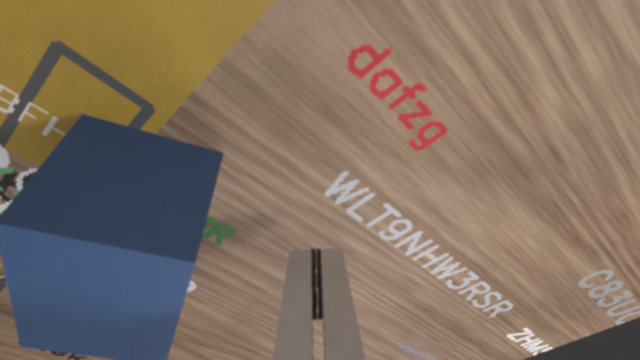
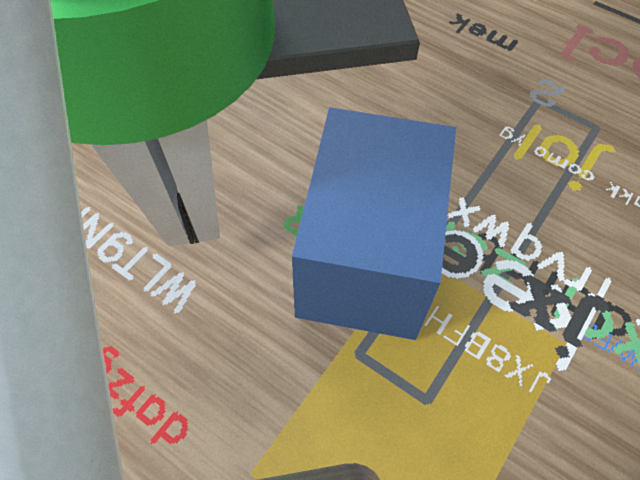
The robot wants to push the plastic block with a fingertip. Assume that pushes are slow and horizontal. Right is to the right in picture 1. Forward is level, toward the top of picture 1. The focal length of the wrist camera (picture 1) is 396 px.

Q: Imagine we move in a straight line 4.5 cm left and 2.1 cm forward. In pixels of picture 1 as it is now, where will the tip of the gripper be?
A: [165, 210]

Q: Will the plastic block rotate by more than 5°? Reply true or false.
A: true

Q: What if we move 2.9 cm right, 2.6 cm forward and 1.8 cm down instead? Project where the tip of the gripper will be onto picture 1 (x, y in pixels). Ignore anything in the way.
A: [404, 156]

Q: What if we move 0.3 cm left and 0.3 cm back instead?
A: [305, 259]
